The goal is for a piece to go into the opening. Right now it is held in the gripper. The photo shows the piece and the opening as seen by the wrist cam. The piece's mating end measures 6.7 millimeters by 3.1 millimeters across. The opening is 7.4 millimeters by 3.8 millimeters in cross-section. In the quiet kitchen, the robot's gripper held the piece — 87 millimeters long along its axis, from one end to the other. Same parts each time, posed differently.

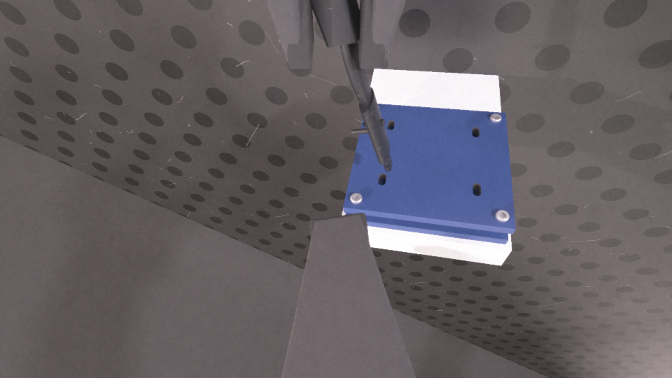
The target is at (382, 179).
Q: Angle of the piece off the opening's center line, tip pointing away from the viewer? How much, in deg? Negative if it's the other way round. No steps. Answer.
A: 0

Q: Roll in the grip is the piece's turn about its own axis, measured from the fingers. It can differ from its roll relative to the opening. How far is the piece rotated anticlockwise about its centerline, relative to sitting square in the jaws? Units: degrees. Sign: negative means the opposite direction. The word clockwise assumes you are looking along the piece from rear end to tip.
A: -12

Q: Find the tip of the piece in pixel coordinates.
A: (388, 166)

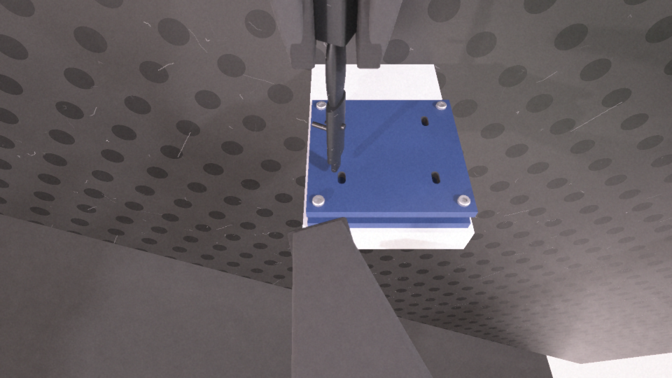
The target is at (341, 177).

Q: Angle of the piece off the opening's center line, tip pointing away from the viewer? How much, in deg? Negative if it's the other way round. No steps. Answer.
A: -1

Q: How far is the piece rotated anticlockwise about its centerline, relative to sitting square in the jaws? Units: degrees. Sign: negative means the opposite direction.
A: -24

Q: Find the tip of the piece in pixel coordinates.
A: (335, 167)

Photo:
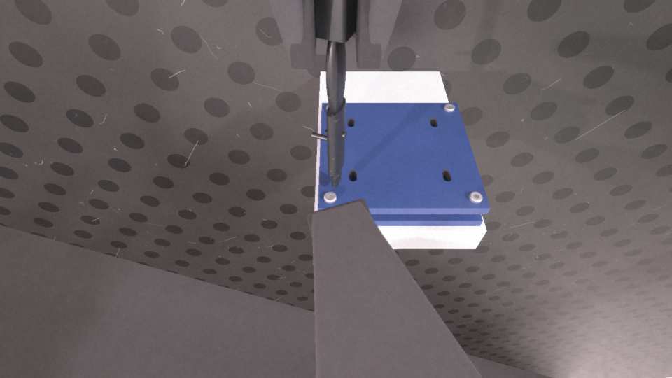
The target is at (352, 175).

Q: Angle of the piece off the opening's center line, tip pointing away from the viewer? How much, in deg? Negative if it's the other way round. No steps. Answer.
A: -6

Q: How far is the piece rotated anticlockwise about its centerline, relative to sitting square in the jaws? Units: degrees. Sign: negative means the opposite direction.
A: -22

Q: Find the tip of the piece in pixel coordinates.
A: (336, 182)

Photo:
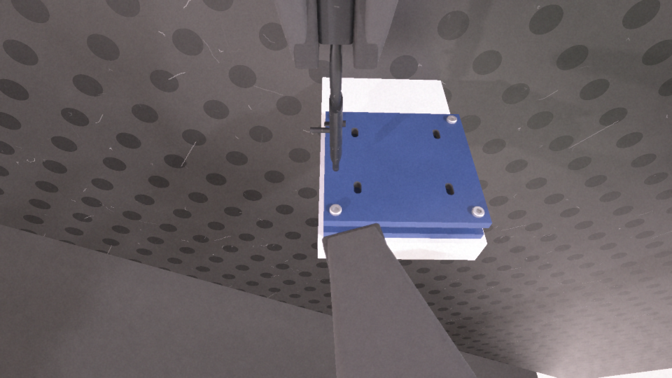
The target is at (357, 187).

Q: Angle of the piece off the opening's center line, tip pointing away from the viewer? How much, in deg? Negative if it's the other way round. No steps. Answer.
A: 2

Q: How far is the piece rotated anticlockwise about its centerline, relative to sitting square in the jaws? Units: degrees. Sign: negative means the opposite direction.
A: -2

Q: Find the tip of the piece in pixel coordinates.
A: (335, 166)

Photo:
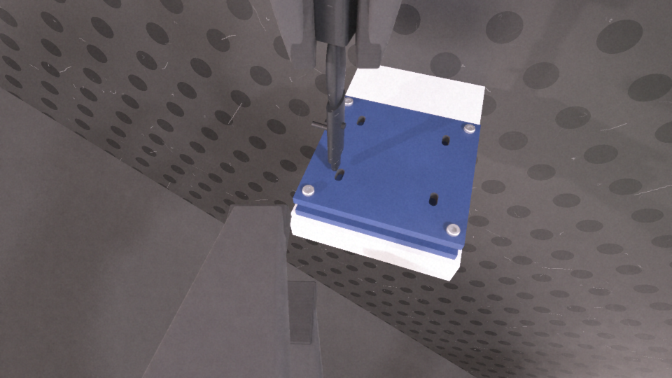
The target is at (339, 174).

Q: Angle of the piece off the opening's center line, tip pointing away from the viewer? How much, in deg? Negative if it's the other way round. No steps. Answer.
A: 0

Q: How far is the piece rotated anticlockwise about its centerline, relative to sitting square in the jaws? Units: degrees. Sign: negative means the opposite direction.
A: -22

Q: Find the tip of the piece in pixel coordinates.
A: (335, 166)

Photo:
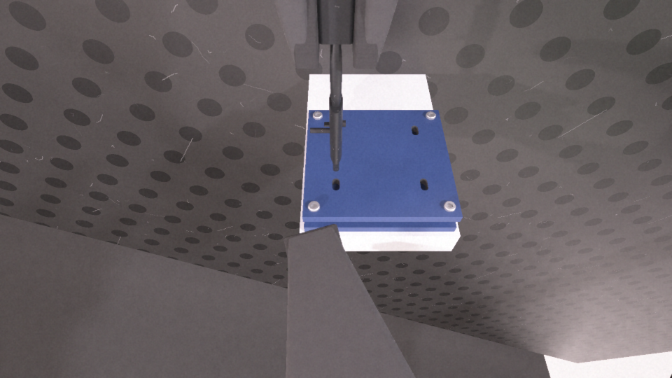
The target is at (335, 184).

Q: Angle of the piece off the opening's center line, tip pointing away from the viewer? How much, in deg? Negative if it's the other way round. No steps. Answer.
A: 0

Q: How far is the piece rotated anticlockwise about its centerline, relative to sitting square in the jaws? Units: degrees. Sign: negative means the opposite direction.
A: 0

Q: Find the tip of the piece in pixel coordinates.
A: (335, 166)

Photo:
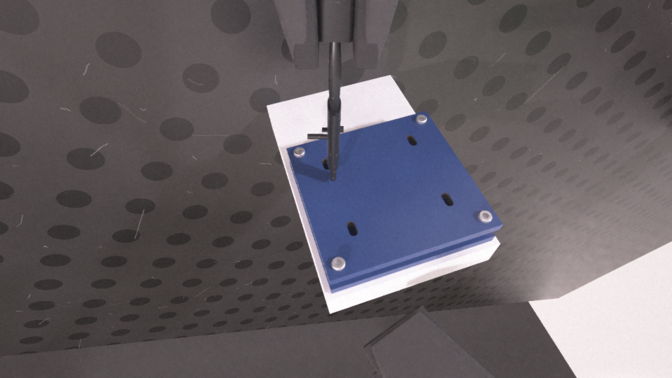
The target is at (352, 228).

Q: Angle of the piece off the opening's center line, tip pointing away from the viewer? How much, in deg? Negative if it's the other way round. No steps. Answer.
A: -5

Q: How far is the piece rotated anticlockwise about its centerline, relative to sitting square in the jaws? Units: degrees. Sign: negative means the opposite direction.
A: 0

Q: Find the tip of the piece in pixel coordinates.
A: (332, 175)

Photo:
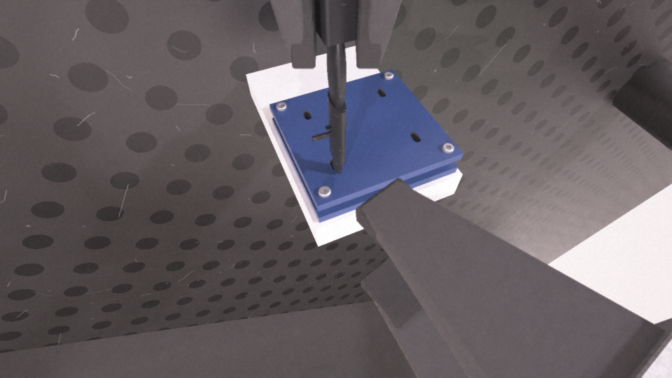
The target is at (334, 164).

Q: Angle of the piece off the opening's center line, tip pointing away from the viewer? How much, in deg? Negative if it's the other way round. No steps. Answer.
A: 0

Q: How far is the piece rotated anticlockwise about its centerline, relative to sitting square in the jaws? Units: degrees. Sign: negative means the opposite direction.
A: 21

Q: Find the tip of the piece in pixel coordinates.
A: (337, 168)
